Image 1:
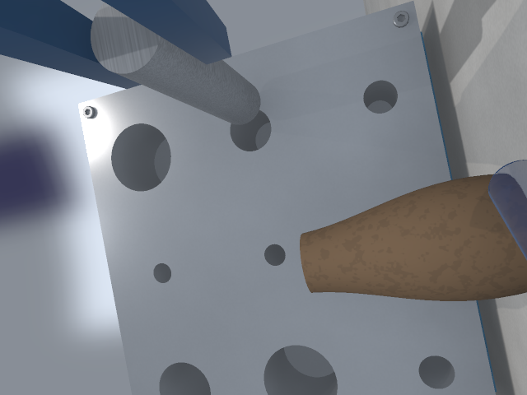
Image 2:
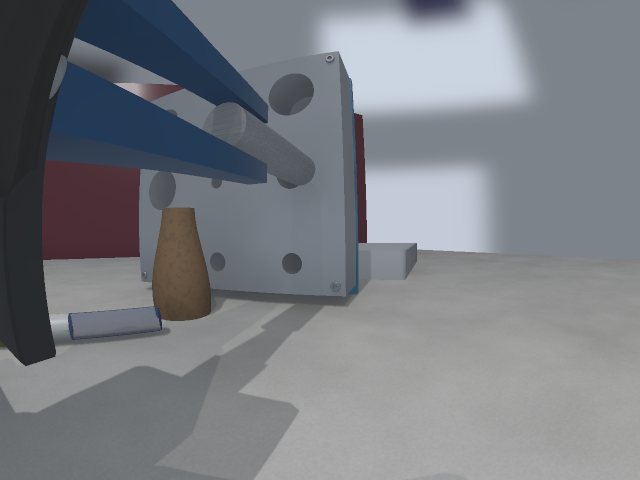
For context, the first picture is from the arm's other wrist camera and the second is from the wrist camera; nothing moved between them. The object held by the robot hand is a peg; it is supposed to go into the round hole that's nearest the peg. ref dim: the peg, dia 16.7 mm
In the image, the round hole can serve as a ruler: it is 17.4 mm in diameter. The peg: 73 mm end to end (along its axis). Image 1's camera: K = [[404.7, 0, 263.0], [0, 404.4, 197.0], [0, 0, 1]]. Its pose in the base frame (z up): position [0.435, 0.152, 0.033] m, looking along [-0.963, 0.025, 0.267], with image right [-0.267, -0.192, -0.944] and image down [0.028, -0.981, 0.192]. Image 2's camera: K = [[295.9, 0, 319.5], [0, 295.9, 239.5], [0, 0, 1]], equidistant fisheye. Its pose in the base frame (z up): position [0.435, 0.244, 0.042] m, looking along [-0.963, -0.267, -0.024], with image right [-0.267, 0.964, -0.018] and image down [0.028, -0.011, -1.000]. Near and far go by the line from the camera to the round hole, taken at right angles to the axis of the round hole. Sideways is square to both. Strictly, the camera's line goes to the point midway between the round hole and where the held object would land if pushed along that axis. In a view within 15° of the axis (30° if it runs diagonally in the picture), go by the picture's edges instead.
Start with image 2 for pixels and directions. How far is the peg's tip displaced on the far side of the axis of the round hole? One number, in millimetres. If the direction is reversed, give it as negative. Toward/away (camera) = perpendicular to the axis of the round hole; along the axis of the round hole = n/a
-8
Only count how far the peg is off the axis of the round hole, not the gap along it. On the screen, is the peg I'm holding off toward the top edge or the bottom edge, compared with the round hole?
top
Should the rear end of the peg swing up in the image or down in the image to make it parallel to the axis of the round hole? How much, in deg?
0°
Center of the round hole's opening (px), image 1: x=250, y=129
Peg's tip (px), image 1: x=239, y=102
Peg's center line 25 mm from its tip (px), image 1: x=214, y=87
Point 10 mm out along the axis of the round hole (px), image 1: x=242, y=126
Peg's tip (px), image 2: x=300, y=170
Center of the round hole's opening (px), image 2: x=290, y=173
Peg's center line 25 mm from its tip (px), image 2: x=282, y=159
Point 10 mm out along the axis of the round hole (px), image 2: x=283, y=170
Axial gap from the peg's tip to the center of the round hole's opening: 9 mm
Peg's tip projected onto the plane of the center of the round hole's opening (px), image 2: x=305, y=173
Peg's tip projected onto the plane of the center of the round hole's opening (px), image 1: x=246, y=107
